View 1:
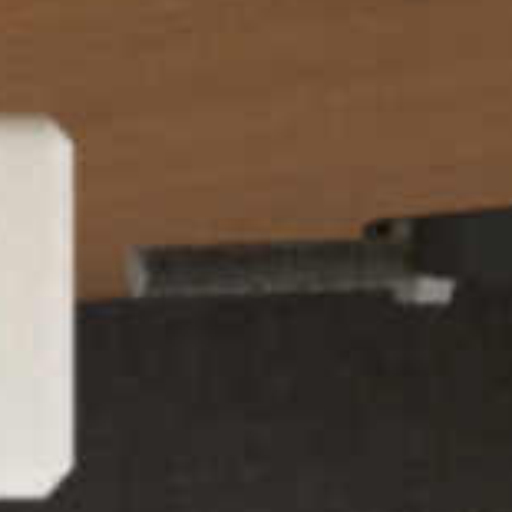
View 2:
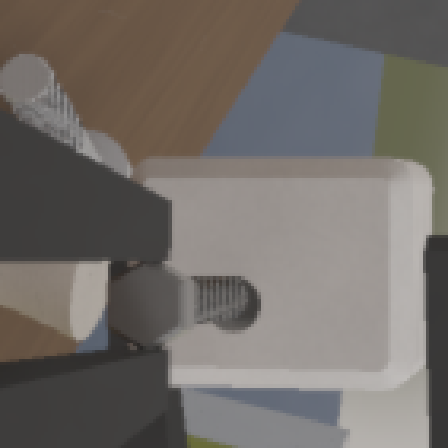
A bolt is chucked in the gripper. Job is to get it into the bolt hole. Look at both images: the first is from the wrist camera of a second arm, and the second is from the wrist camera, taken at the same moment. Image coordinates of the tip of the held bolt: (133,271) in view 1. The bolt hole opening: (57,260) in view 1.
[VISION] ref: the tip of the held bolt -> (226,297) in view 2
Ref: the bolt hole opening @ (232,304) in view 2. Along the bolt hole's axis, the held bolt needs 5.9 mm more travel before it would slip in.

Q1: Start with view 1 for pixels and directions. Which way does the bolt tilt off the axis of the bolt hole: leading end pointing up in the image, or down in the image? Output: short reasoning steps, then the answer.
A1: Leading end at (133,271)
20 mm back along its center line: (386,262)
If it were straight, that would be at (389,270)
The difference has a component of 8.3 px up in the image
At about 13.1 px/mm, that's 8.3 / 13.1 = 0.6 mm
Its rear end leans asin(0.6 / 20) = 2° that way, so its leading end points down in the image
Final answer: Down

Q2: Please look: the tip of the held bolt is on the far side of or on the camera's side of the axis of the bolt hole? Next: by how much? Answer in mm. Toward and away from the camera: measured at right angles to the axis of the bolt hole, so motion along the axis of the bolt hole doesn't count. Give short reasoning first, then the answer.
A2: View 1: leading end at (133,271), bolt hole at (57,260)
View 2: leading end at (226,297), bolt hole at (232,304)
Let g be the gap along the axis, d the offset away from view 1's camera, and s the offset downward in view 1
s ≈ 0.8 mm
In view 1 it looks 5.6 mm out along the axis: 0.98 g - 0.18 d = 5.6
In view 2 it looks -0.7 mm across the axis (down is positive): -0.96 d + 0.28 s = -0.7
Solving: g = 5.9 mm, d = 1.0 mm
Final answer: Far side, 1.0 mm

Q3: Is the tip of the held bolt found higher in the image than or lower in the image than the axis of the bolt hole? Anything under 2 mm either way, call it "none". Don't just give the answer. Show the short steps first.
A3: Leading end at (133,271), bolt hole at (57,260)
Gap along the axis ≈ 5.9 mm
Pushed straight in, it lands at (55,271)
Its miss has a component of 10.9 px down in the image
Scale that way ≈ 13.66 px/mm
Offset = 10.9 / 13.66 = 0.8 mm
Final answer: none

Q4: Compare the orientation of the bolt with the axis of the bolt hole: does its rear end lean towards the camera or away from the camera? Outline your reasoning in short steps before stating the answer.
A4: Leading end at (133,271)
20 mm back along its center line: (386,262)
If it were straight, that would be at (389,270)
The difference has a component of 3.0 px away from the camera
At about 4.63 px/mm, that's 3.0 / 4.63 = 0.6 mm
Its rear end leans asin(0.6 / 20) = 2° that way, so its leading end points towards the camera
Final answer: Away
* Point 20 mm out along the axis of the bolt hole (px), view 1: (319,260)
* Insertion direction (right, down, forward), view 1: [-0.98, 0.00, -0.19]
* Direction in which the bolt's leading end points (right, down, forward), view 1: [-0.97, 0.03, -0.23]
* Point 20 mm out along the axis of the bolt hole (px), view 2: (178,319)
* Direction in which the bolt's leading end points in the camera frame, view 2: [0.20, -0.01, 0.98]
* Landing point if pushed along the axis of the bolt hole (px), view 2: (241,294)

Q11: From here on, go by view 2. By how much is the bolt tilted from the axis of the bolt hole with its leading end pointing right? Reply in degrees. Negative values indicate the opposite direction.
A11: +2

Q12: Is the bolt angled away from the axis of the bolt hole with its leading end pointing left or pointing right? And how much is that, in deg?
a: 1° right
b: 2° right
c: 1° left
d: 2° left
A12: b
